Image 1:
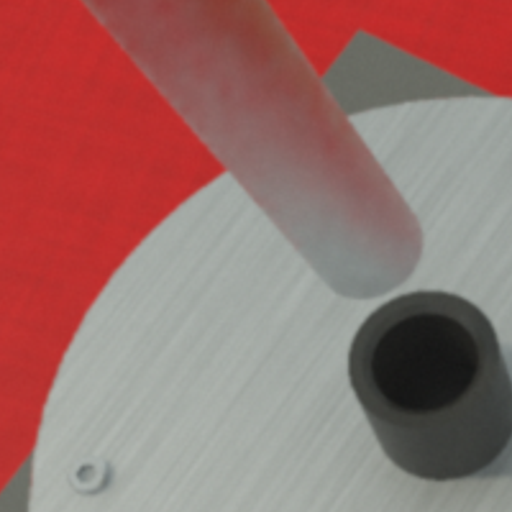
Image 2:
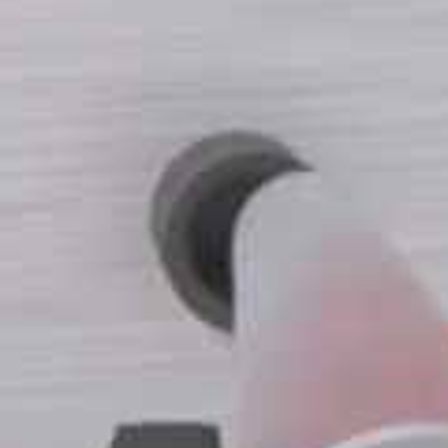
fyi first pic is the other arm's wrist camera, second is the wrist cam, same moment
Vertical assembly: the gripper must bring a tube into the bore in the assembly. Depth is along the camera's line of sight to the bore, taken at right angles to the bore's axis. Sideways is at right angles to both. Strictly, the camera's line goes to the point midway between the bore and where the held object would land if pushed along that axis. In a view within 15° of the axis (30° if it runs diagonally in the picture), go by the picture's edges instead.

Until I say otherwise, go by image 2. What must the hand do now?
Tilt the tube's tail end 7° right and 4° down in the image, pivoting on its tip. Move the tube 0.0013 m left and 0.0040 m down in the image. Then slide it straight in.
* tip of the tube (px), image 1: (368, 247)
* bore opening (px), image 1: (423, 358)
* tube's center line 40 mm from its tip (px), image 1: (222, 58)
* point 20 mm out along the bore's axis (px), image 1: (392, 278)
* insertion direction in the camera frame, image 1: [0.03, 0.43, 0.90]
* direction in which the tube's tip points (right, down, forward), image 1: [0.16, 0.37, 0.92]
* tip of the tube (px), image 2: (304, 243)
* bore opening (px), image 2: (256, 245)
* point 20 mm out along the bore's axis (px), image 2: (285, 286)
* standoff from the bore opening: 0.0210 m
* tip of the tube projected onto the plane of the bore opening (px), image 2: (271, 204)
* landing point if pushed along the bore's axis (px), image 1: (403, 332)
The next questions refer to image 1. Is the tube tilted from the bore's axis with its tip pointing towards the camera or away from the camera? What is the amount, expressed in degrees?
0°
